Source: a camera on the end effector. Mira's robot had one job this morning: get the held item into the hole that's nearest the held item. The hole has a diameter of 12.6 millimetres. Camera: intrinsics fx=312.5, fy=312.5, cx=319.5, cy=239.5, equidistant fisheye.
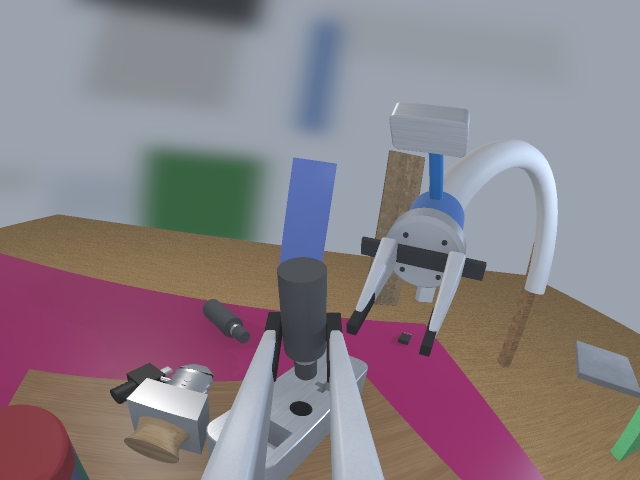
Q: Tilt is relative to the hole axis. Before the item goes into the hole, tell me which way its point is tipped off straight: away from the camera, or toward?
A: Away
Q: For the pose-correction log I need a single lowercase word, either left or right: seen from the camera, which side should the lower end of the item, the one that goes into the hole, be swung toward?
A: left
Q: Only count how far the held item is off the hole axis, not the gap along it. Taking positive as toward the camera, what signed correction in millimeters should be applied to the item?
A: +1.8 mm
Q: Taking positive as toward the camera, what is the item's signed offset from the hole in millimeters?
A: -1.8 mm
